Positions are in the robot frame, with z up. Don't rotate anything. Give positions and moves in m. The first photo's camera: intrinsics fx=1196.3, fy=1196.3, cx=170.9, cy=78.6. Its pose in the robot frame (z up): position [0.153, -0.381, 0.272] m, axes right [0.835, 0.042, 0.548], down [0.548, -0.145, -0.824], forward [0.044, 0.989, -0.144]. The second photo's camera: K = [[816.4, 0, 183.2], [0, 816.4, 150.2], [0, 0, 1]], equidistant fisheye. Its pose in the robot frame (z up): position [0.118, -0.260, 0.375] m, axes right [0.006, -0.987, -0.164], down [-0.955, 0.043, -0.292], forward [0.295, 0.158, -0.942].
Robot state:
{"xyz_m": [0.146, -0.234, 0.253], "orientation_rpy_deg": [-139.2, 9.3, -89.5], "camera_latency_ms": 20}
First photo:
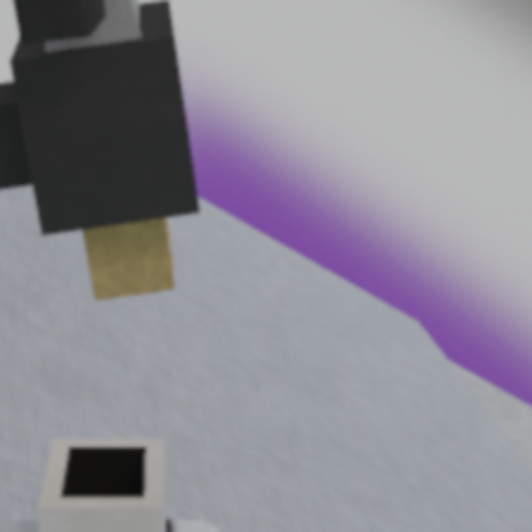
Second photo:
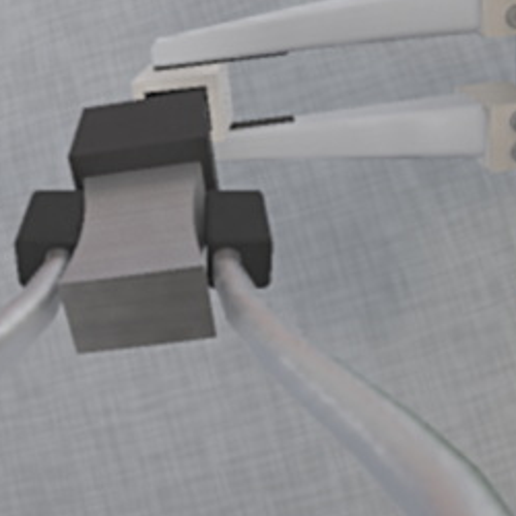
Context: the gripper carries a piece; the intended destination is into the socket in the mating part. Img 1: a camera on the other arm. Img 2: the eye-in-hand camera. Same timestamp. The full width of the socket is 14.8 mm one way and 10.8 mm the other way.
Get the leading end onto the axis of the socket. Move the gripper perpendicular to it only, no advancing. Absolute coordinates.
[0.143, -0.234, 0.251]
